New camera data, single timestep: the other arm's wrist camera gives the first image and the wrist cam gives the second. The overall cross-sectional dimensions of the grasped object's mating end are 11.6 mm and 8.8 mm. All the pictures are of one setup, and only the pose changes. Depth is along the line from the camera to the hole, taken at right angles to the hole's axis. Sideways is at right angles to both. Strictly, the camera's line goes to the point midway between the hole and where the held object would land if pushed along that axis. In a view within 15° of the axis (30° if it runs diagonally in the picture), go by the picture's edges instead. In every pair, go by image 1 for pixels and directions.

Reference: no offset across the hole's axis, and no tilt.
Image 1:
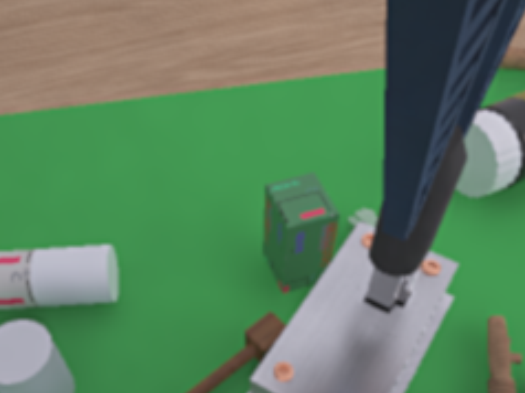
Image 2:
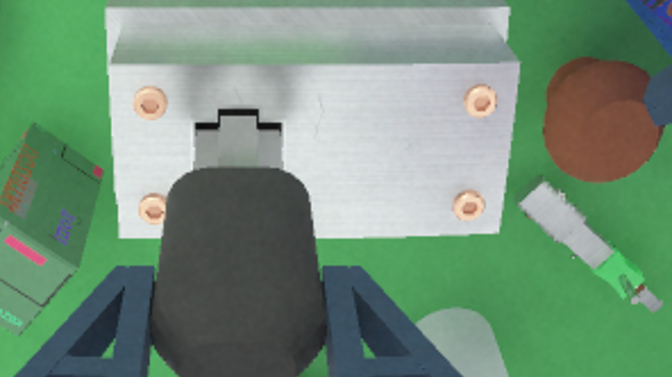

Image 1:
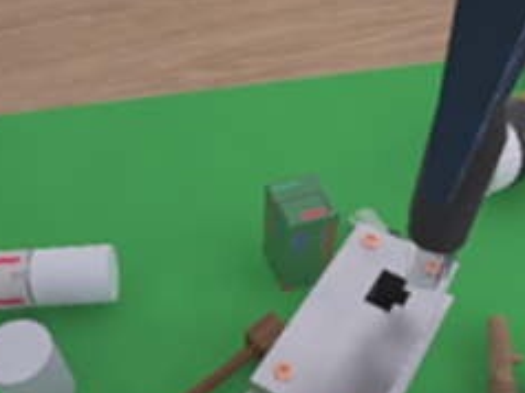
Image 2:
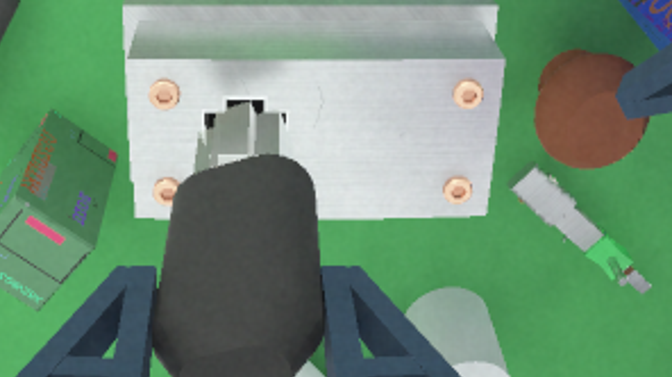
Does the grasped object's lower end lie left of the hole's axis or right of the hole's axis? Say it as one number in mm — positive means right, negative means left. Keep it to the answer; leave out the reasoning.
+5.9
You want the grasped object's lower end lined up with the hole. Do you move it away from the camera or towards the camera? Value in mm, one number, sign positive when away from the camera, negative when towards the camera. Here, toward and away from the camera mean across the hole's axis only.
+1.0
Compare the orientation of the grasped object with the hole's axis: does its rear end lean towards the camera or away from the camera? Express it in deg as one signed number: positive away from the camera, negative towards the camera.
+2
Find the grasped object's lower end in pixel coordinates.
(420, 269)
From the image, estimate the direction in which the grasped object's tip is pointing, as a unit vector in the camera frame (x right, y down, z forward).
[0.05, 0.61, 0.79]

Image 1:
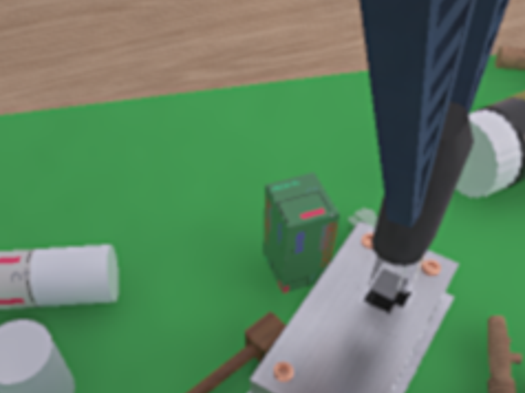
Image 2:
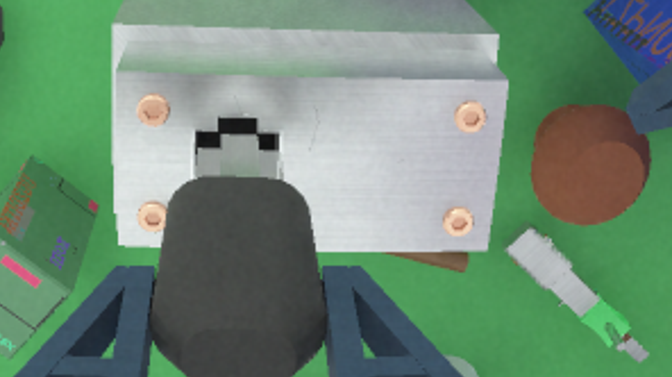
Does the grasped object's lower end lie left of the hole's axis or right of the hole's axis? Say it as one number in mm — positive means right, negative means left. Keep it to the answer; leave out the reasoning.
0.0
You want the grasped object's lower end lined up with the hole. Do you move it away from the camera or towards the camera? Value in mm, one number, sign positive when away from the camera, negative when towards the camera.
+0.2
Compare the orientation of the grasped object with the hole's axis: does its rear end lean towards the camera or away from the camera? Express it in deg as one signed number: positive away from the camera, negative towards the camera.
0
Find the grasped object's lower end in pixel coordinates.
(390, 277)
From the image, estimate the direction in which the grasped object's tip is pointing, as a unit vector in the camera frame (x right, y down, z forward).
[0.03, 0.58, 0.82]

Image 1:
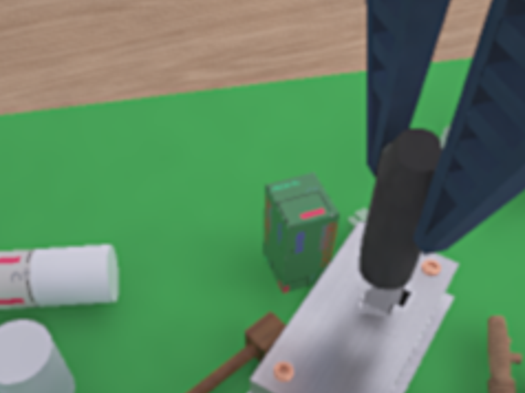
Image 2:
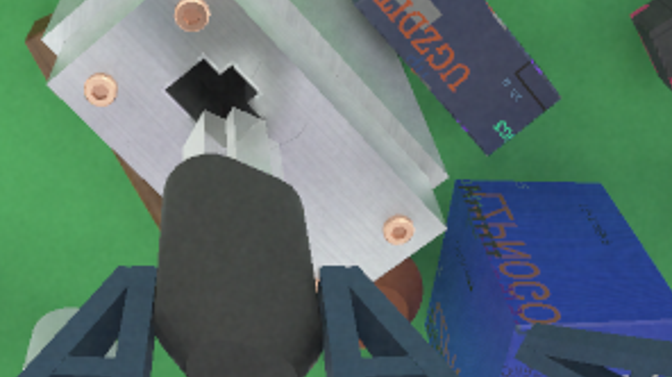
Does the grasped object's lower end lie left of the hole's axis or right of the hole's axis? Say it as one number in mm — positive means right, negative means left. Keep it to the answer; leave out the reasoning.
-2.3
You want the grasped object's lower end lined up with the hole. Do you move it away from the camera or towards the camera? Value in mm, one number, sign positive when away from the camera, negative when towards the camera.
+4.9
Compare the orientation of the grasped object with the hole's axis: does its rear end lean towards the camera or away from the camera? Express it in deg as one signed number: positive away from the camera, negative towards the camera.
-1
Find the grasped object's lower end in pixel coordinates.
(374, 295)
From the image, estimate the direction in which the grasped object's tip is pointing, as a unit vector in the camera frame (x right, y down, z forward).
[0.04, 0.56, 0.83]

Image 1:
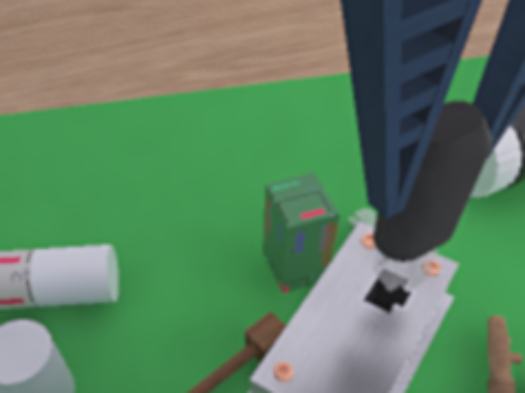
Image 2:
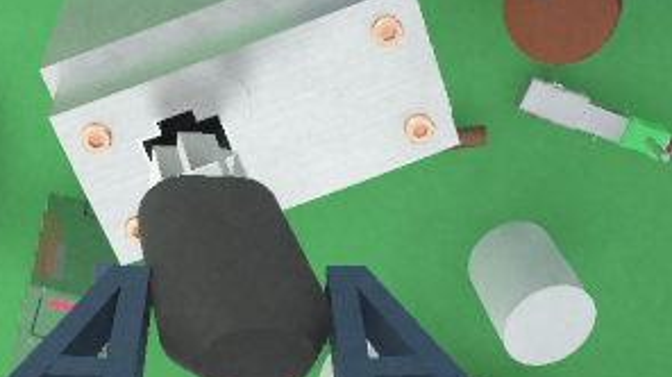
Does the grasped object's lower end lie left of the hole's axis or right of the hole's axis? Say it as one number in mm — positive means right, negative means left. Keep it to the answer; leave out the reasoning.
+1.7
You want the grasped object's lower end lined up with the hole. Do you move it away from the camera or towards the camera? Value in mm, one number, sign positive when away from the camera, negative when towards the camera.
+1.3
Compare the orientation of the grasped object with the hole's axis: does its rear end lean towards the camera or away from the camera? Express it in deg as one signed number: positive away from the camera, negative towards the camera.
-7
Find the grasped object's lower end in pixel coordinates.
(400, 269)
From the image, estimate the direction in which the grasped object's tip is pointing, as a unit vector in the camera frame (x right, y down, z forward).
[0.09, 0.49, 0.87]

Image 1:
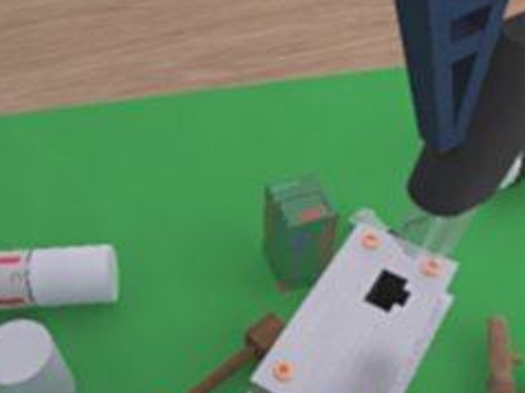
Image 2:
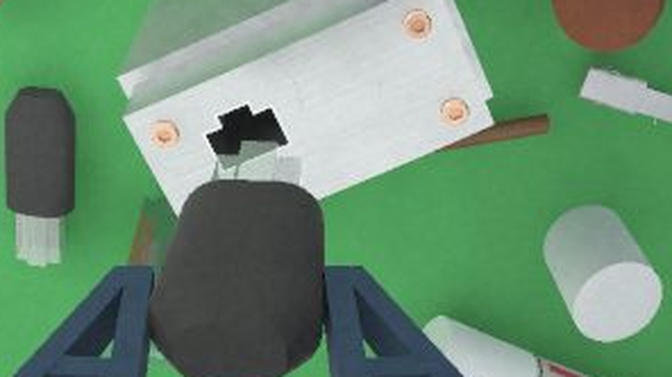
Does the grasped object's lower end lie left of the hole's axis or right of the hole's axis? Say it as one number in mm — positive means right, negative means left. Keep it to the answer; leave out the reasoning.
+3.9
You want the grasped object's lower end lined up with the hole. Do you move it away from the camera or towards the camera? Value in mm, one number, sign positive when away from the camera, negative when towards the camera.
+5.6
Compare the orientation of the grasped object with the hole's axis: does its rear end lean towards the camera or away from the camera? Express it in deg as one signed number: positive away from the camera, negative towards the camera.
0
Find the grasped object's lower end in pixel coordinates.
(423, 239)
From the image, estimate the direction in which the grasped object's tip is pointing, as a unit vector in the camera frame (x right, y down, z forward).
[-0.05, 0.55, 0.84]
